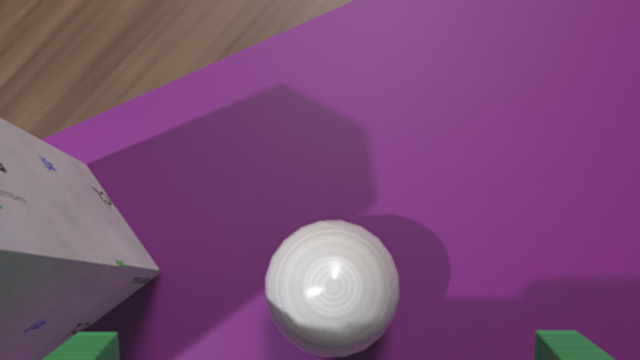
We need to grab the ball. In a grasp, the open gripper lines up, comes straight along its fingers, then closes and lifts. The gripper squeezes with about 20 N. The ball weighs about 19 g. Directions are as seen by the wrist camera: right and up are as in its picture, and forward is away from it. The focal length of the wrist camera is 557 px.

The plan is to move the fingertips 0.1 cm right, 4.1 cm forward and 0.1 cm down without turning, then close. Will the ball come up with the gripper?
Yes

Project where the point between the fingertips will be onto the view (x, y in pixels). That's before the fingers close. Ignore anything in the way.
(328, 314)

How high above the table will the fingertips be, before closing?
2.2 cm

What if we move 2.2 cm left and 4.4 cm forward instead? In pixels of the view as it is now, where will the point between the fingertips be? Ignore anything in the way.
(249, 309)

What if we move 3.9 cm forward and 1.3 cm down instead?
(324, 359)
